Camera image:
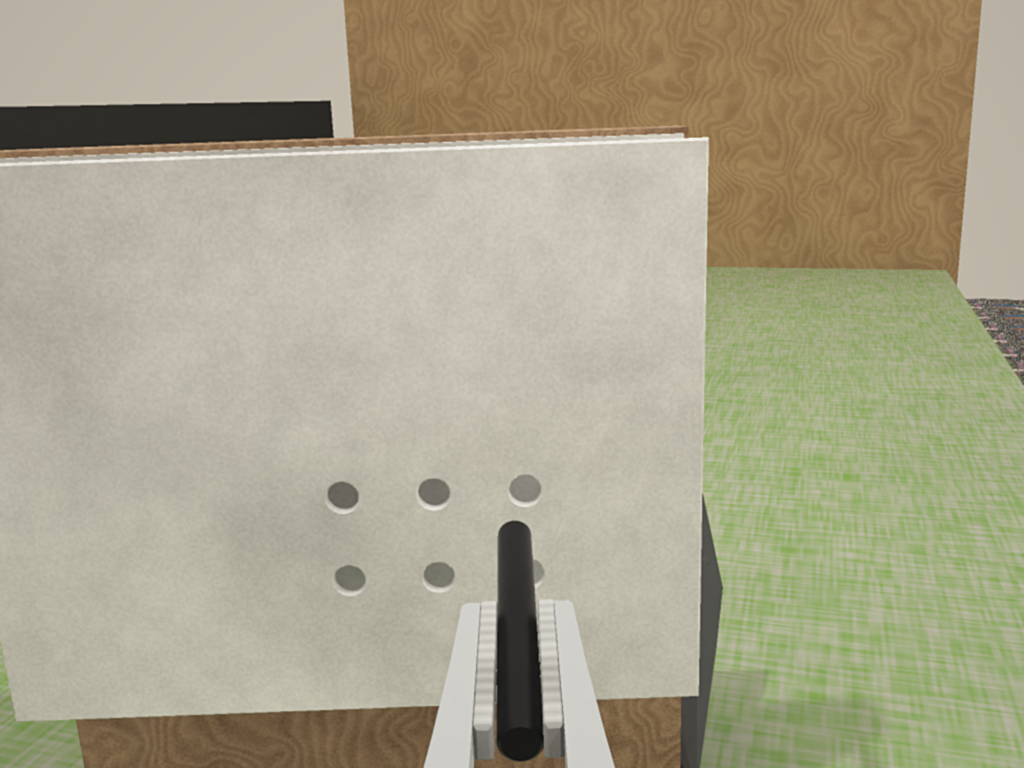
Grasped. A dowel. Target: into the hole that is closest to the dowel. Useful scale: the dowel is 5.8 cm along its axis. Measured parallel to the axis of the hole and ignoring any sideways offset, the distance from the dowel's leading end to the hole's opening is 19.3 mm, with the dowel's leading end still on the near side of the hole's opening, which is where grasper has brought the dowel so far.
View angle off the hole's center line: 22°

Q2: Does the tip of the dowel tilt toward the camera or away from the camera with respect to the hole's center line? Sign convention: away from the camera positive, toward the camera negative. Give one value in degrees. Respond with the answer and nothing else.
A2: -2

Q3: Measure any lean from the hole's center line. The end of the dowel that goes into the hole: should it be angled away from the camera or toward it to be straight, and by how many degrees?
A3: Away from the camera, 2°
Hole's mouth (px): [525, 490]
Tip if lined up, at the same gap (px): [527, 531]

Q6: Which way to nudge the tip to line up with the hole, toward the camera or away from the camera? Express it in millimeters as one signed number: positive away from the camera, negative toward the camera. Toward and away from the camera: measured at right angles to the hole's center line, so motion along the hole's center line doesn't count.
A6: -0.4

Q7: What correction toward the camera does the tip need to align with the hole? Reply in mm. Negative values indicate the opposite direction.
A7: 0.4
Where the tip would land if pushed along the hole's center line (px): [513, 493]
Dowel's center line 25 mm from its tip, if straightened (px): [516, 602]
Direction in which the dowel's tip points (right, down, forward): [-0.01, -0.30, 0.96]
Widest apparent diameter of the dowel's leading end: 28 px
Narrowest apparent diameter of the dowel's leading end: 25 px
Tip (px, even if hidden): [514, 534]
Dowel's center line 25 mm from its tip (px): [516, 606]
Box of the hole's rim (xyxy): [509, 475, 541, 505]
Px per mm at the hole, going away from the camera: 4.7
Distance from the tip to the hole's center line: 2.5 mm
